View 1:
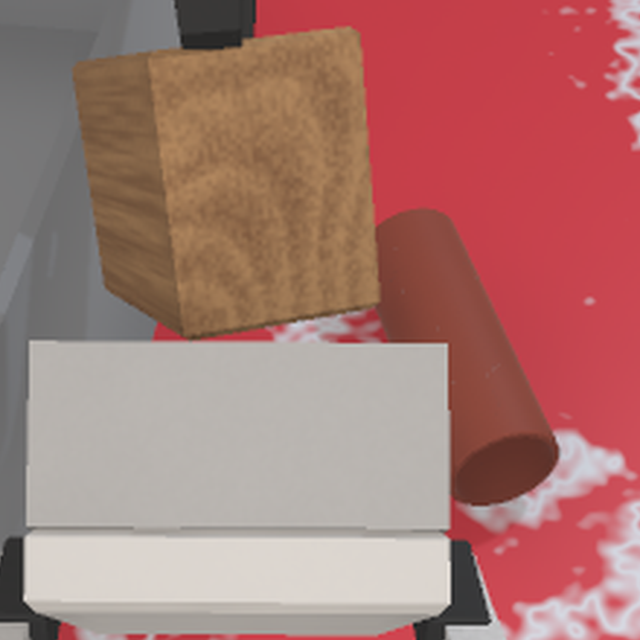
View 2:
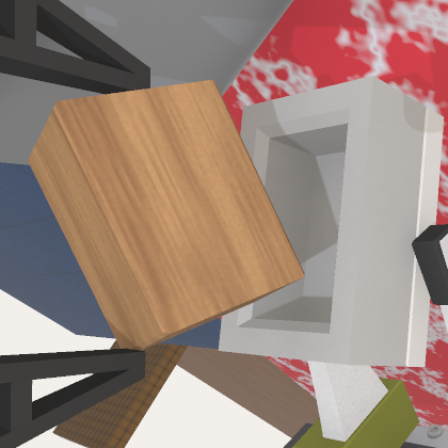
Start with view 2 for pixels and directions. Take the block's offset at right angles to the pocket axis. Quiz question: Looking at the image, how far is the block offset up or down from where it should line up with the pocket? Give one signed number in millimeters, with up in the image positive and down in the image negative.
+1.7 mm
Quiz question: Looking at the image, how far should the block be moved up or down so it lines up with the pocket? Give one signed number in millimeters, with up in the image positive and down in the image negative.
-1.7 mm
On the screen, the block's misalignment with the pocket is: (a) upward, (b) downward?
(a) upward
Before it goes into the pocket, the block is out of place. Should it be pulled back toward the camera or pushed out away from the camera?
Pulled back
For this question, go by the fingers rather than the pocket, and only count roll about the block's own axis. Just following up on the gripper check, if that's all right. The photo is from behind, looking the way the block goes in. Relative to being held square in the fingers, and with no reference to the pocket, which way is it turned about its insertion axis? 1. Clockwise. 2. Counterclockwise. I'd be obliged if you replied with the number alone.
2
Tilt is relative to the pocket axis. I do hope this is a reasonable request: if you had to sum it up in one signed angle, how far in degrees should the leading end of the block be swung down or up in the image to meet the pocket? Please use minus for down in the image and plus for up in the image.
-27.6°
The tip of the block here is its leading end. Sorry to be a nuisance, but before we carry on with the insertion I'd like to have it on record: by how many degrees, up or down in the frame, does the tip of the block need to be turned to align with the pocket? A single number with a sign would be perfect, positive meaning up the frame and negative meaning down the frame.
-27.6°
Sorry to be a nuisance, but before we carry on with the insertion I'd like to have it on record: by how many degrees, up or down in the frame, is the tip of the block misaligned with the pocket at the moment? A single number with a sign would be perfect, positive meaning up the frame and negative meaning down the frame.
+27.6°
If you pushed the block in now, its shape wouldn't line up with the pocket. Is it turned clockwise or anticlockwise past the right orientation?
It's turned anticlockwise past it.
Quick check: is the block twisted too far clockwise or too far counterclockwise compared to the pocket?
counterclockwise
